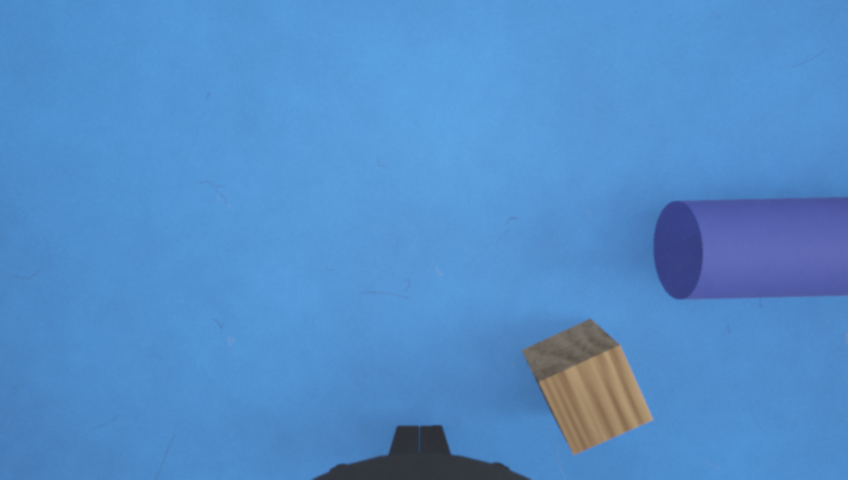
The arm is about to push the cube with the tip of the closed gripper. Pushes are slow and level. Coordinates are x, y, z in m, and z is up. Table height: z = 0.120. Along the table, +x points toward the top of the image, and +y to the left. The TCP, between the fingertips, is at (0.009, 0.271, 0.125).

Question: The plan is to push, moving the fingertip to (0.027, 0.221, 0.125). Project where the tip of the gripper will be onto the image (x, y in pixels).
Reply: (580, 394)

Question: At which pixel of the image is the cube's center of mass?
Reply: (582, 382)

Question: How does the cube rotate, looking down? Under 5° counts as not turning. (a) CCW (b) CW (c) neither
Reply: a

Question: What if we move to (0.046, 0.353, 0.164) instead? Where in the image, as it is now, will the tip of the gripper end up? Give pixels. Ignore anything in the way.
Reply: (62, 397)

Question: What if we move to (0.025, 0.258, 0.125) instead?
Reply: (463, 401)

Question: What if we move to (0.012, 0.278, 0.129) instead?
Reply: (398, 450)
